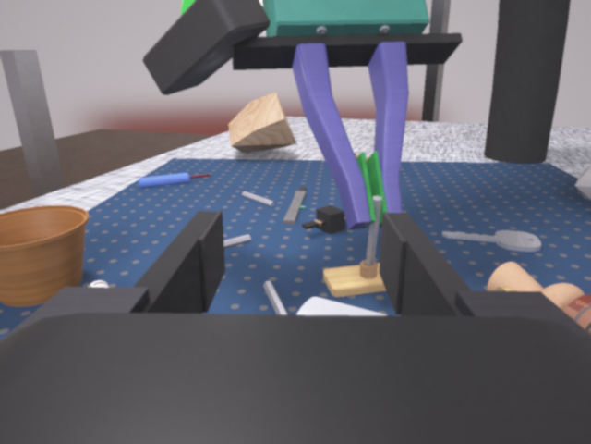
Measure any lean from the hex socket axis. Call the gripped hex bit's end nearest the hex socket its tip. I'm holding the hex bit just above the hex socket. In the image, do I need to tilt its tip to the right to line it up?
Yes
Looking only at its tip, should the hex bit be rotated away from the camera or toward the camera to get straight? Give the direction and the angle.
Toward the camera, 7°
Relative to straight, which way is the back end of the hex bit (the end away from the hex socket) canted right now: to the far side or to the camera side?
Camera side
